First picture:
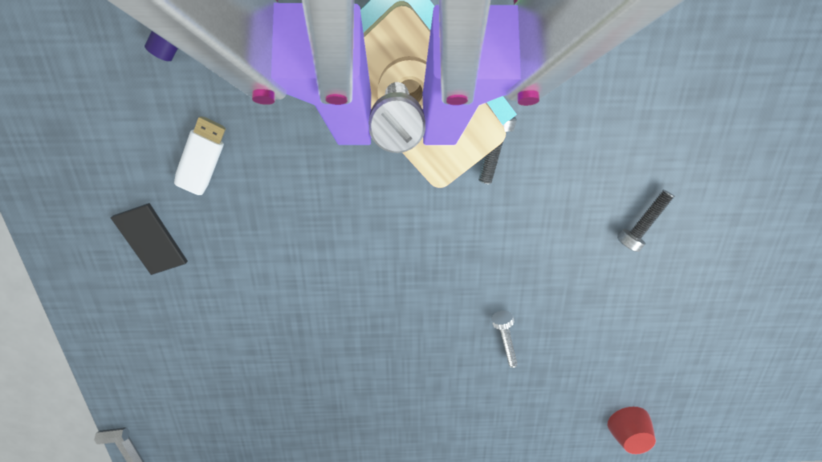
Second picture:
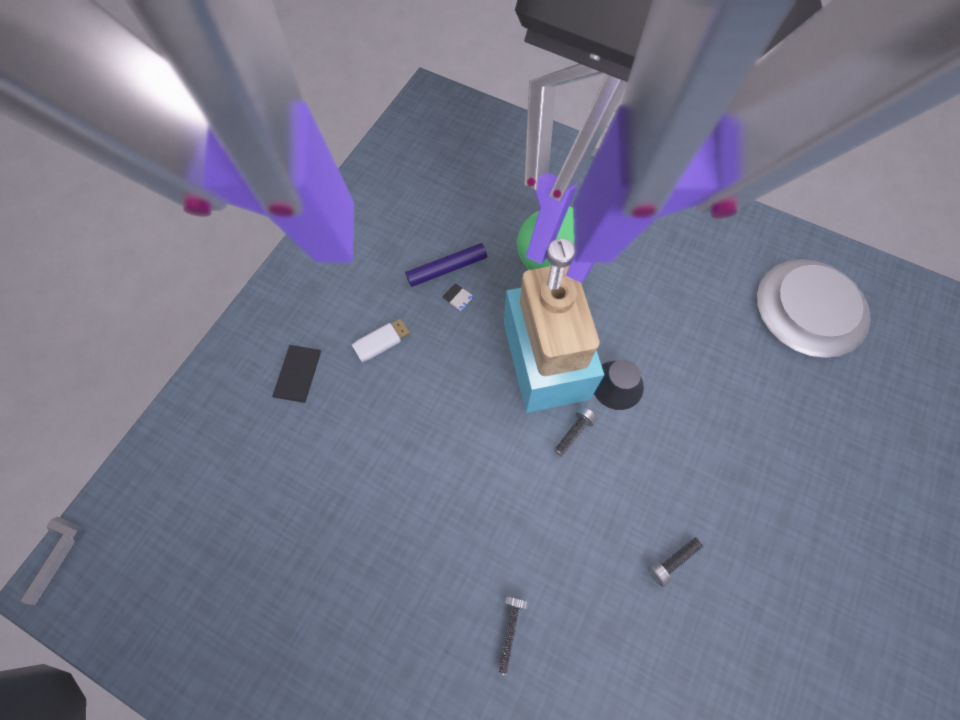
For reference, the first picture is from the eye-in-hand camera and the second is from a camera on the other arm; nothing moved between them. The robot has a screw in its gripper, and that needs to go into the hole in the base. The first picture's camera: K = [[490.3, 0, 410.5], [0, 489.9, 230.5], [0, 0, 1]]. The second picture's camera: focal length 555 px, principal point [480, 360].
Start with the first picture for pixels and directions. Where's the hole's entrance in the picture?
[409, 93]

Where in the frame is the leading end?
[396, 93]

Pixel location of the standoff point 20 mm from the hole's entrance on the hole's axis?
[411, 108]

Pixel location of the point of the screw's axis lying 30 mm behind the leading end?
[397, 118]

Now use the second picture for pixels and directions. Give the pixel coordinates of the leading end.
[553, 284]

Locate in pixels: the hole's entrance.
[558, 291]

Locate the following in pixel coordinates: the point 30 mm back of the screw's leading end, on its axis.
[559, 257]

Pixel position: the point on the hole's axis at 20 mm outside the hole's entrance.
[563, 274]

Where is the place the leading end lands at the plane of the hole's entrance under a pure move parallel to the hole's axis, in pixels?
[552, 287]

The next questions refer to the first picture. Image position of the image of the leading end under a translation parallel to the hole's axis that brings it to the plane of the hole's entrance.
[396, 91]

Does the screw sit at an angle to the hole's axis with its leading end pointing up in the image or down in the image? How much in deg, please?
up, 0.4°

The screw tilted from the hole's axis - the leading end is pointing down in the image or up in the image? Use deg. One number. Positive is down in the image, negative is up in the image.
-0.4

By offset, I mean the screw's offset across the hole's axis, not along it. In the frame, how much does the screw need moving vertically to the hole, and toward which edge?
0.8 mm, toward the bottom edge
